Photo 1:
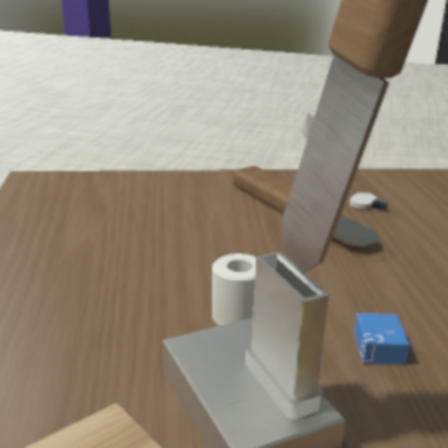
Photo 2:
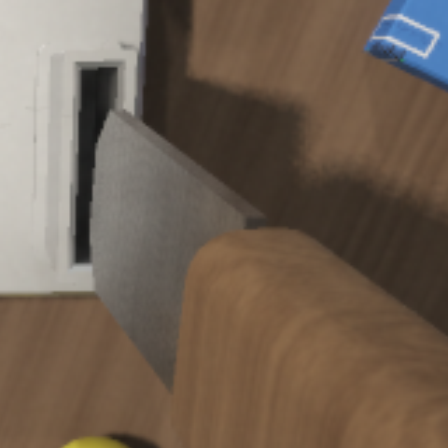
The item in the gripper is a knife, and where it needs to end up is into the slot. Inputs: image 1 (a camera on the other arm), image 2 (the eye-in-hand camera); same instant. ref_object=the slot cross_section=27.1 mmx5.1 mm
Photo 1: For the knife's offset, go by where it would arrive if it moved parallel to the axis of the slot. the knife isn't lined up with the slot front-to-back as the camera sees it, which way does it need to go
back, away from the camera
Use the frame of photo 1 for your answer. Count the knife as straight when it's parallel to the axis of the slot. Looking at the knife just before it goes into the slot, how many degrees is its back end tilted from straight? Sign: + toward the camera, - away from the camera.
+2.9°
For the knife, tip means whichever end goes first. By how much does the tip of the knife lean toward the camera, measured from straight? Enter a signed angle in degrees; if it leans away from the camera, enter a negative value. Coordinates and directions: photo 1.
-2.9°
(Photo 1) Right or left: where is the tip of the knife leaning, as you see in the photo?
left
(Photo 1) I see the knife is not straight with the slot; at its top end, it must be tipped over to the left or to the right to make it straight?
It must be tipped to the left.
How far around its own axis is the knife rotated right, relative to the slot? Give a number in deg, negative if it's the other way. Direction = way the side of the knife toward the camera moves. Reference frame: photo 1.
-1.2
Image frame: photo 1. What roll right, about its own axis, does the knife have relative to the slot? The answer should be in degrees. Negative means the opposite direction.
-1.2
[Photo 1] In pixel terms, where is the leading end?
(294, 261)
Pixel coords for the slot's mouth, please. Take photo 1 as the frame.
(290, 274)
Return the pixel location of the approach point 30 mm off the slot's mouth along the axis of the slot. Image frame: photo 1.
(297, 189)
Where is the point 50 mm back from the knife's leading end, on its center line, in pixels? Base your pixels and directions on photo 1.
(344, 114)
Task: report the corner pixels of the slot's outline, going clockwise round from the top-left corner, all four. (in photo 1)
(264, 258), (277, 255), (319, 292), (305, 296)
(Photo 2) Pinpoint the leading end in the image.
(96, 189)
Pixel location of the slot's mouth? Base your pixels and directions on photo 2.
(96, 168)
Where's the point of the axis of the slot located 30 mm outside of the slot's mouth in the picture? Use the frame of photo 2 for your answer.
(115, 184)
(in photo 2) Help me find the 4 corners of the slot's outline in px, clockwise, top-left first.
(80, 68), (118, 67), (110, 265), (74, 266)
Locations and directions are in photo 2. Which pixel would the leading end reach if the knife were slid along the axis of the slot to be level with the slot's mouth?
(92, 185)
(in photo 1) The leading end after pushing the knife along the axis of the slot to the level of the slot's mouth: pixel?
(293, 278)
